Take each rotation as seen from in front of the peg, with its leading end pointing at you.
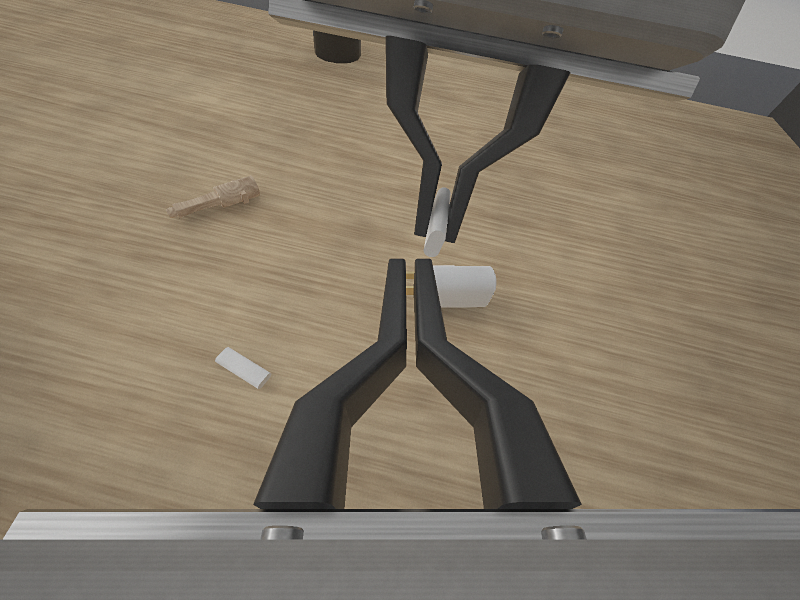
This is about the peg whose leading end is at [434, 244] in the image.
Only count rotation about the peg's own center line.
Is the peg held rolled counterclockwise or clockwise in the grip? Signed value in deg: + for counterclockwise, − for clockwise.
-9
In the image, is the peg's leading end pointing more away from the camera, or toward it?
toward
